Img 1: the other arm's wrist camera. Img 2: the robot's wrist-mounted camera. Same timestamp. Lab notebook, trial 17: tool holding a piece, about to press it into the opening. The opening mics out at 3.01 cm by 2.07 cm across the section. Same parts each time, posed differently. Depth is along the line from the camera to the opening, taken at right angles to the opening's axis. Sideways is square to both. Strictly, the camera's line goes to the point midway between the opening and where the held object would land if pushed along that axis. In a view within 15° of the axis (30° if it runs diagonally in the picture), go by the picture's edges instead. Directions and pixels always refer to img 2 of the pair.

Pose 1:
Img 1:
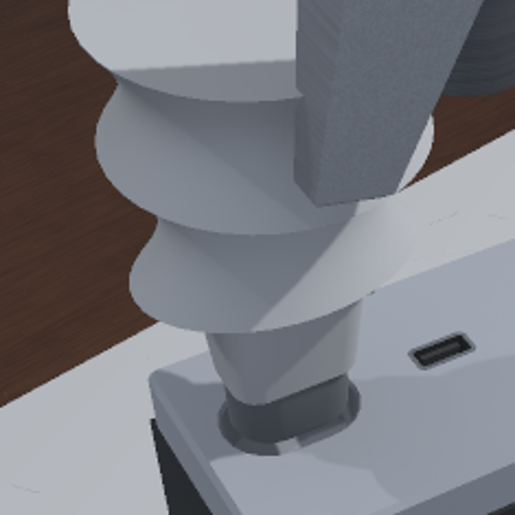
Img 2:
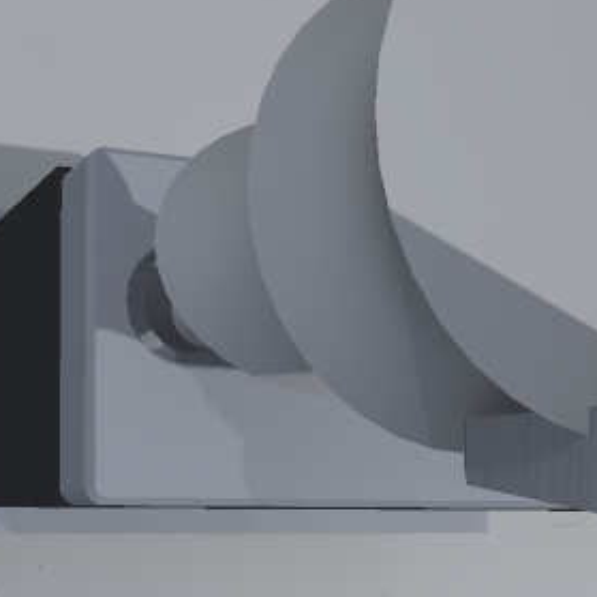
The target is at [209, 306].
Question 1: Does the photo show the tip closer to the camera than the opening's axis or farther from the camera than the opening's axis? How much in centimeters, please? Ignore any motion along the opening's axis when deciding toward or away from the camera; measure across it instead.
Closer, 0.04 cm

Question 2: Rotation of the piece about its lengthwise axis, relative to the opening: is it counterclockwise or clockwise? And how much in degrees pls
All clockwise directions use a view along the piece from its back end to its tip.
0.0°

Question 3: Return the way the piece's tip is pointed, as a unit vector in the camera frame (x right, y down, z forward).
[-0.33, 0.03, 0.94]

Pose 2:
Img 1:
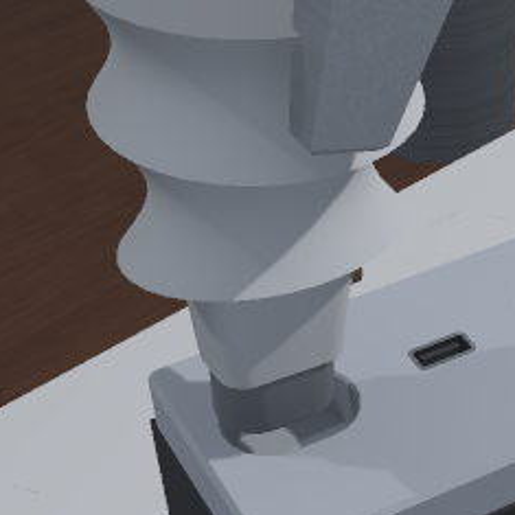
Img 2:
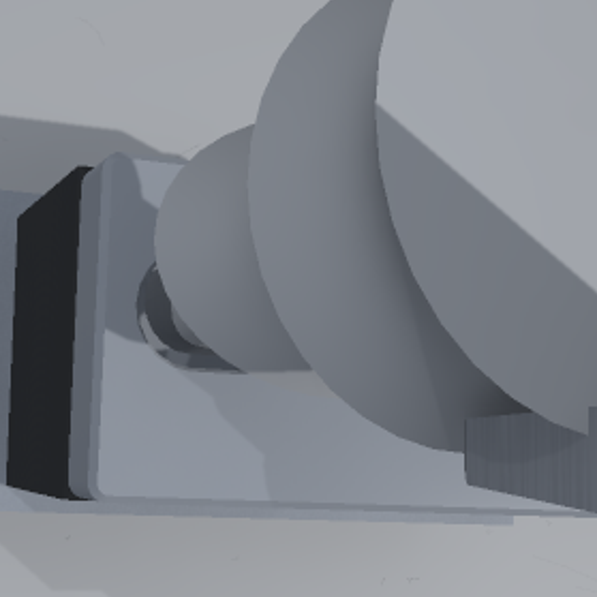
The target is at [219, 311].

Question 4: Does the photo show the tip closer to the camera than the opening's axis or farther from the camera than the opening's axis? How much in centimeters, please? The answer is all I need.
Closer, 0.32 cm

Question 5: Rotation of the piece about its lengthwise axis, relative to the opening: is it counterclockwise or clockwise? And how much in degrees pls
Counterclockwise, 1.1°

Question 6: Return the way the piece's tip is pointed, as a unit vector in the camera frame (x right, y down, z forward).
[-0.33, 0.03, 0.94]

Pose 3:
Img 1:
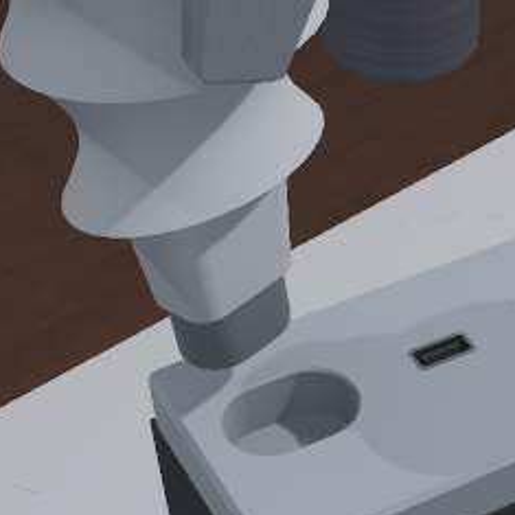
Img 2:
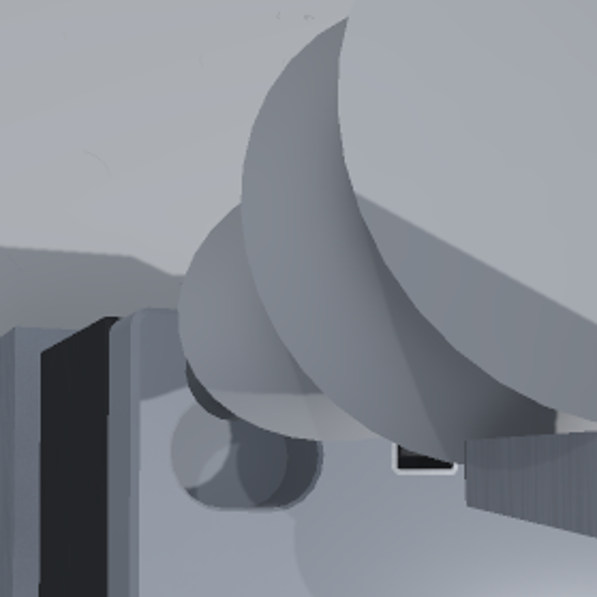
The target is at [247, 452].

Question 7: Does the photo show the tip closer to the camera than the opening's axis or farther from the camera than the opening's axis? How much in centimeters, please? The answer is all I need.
Closer, 0.15 cm

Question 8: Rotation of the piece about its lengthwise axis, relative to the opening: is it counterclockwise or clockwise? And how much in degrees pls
Counterclockwise, 19.6°

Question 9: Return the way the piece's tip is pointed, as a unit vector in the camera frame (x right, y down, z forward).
[-0.23, 0.15, 0.96]

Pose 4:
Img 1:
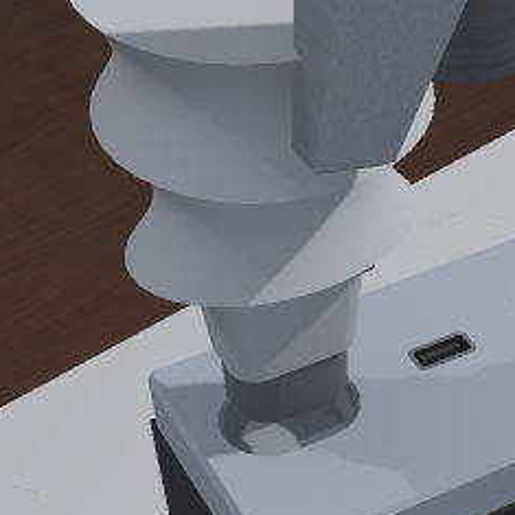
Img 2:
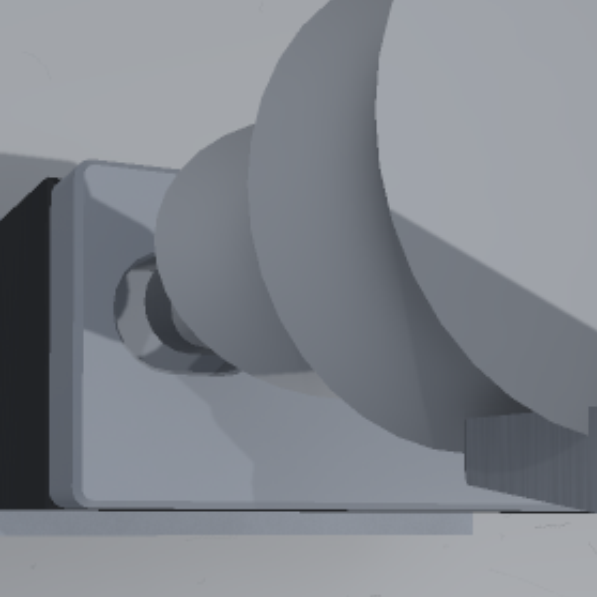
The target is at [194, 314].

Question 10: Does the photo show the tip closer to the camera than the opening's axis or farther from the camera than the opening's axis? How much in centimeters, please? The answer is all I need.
0.00 cm

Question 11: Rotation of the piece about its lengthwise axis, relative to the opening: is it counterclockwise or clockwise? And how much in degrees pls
0.0°

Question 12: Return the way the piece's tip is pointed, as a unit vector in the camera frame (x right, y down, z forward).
[-0.33, 0.03, 0.94]
